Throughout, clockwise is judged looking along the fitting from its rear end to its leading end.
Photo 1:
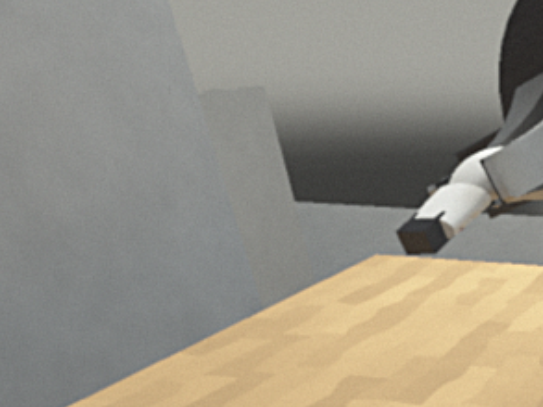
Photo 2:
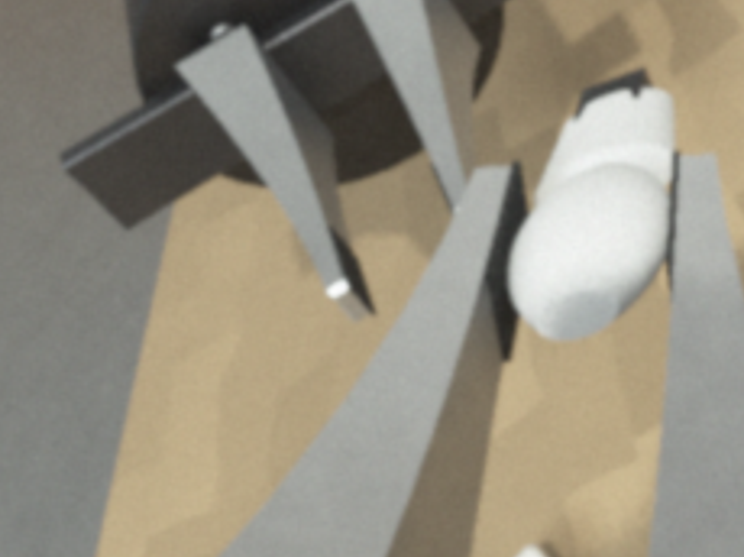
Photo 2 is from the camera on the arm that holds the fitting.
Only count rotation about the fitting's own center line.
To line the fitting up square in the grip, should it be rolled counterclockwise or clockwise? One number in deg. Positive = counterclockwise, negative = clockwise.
-18
